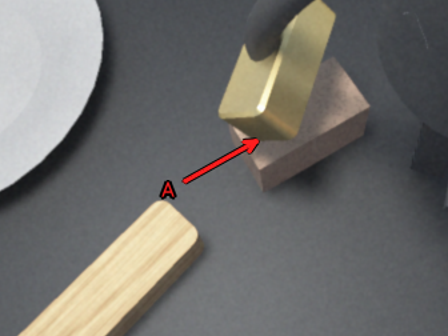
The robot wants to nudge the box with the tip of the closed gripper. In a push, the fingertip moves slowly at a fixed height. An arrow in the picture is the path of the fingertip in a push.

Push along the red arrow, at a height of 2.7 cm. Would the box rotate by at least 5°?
No.

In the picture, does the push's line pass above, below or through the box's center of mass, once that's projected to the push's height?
Through it

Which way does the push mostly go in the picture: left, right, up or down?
right
